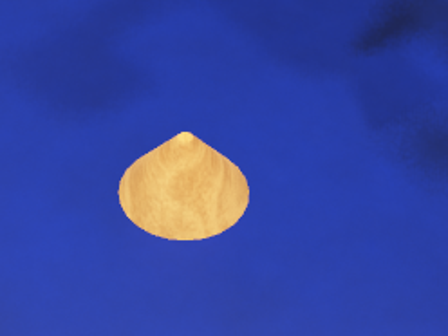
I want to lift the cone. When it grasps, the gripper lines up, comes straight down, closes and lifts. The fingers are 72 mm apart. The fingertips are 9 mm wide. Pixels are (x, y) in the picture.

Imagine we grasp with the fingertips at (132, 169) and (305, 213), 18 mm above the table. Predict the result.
A finger catches its edge, and pushes it aside.
